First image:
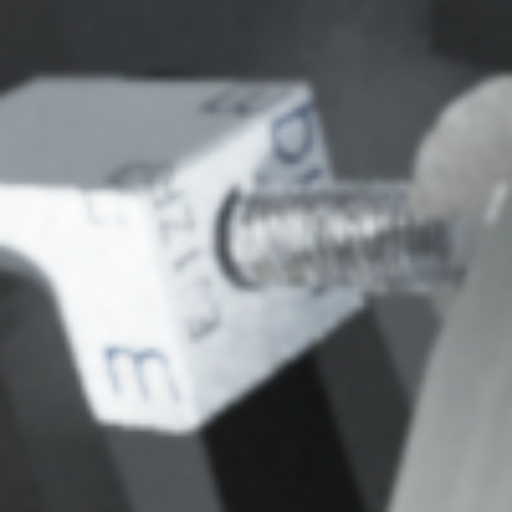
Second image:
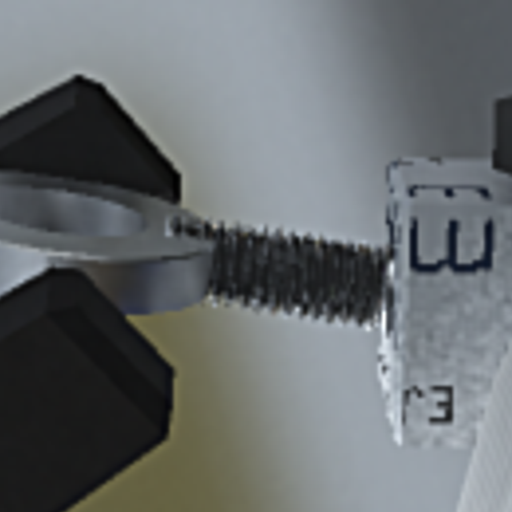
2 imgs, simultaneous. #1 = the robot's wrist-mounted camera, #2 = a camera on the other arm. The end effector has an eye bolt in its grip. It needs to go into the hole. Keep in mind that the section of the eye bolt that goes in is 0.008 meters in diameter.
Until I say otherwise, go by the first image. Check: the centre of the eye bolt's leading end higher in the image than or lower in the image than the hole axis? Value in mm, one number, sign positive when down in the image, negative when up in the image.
0.0
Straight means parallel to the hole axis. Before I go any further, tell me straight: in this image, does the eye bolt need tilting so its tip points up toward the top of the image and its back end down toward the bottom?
Yes
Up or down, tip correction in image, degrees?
Up 3°
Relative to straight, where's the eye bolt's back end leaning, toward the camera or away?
It's leaning away from the camera.
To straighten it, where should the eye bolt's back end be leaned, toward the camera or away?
It should be leaned toward the camera.
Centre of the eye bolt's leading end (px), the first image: [259, 233]
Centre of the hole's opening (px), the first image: [252, 233]
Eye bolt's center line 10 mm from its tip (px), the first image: [371, 236]
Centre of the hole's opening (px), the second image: [389, 288]
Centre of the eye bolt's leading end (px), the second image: [381, 288]
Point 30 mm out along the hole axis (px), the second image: [47, 284]
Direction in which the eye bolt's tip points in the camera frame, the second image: [0.96, 0.18, 0.21]
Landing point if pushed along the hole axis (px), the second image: [389, 288]
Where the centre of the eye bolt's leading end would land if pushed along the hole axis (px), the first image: [252, 233]
